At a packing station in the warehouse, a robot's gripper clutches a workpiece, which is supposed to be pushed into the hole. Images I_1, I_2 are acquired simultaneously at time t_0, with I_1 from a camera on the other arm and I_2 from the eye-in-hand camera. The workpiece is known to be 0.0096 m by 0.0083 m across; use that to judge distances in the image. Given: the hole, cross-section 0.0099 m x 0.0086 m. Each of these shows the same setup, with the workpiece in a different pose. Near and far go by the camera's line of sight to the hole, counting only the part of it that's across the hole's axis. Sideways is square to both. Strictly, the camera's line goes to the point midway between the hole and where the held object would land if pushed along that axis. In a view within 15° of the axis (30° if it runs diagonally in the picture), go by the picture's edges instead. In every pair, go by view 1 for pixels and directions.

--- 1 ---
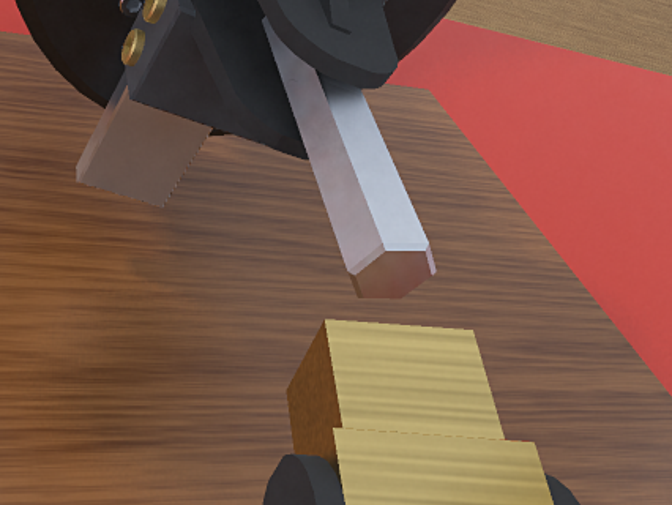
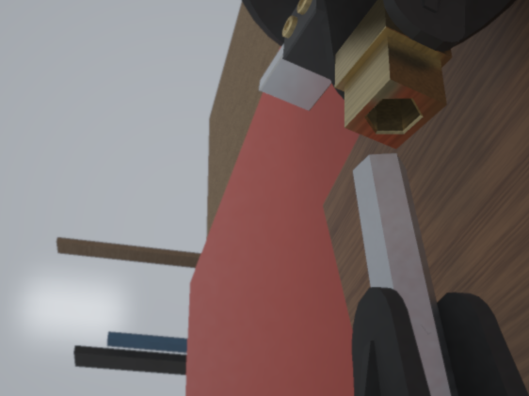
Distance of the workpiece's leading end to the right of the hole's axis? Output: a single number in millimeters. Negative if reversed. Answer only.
4

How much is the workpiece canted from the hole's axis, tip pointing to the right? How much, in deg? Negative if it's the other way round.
6

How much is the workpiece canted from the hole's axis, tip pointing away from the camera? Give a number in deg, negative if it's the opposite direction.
-3

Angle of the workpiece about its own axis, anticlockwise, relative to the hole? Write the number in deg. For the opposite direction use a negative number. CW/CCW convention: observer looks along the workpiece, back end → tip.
-2
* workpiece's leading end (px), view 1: (393, 275)

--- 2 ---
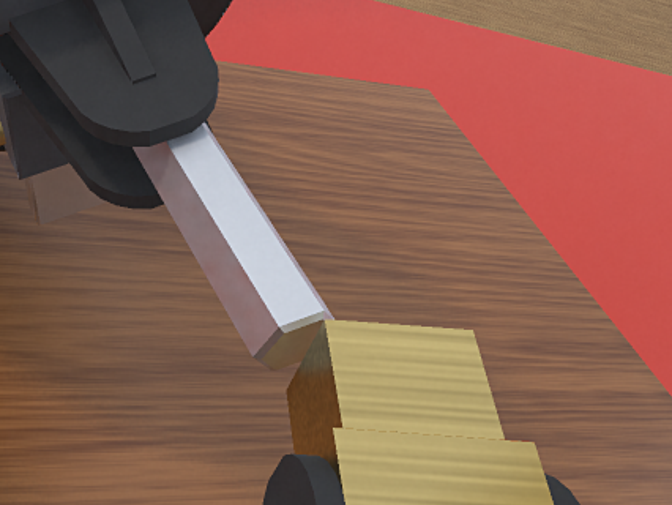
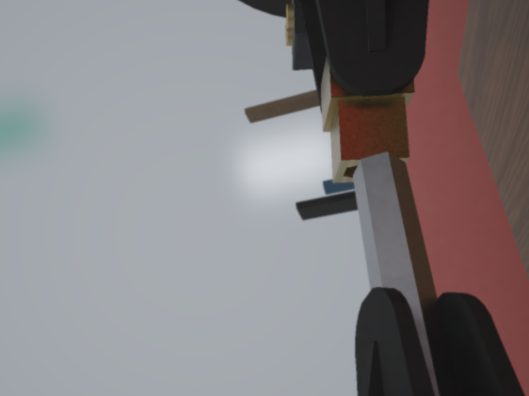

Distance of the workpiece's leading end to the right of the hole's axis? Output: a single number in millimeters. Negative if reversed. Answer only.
-7

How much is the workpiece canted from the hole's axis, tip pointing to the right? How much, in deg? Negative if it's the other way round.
20

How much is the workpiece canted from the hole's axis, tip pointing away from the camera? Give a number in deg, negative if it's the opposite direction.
9

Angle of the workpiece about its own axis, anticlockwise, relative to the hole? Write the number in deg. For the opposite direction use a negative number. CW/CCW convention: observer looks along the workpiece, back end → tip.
-10
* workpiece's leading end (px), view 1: (298, 345)

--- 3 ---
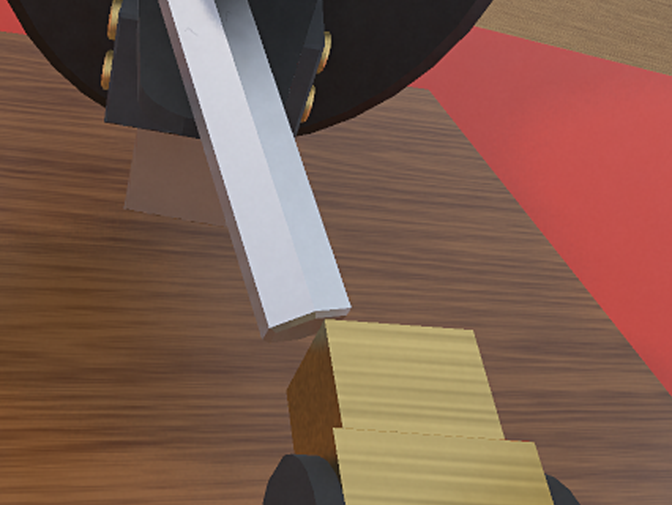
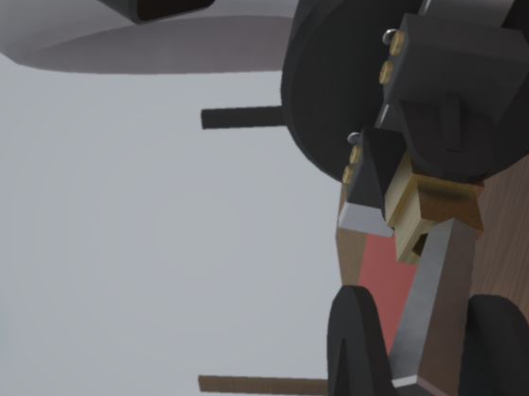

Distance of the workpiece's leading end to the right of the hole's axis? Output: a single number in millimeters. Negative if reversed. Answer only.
-6

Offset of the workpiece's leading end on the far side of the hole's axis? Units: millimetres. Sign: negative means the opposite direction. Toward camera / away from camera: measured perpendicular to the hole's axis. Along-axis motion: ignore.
-3

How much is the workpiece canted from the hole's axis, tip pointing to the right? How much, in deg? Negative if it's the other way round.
8

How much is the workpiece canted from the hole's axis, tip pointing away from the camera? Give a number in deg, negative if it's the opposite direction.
24

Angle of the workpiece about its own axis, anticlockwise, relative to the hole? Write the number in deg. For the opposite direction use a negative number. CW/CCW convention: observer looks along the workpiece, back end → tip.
20
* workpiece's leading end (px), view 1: (307, 329)
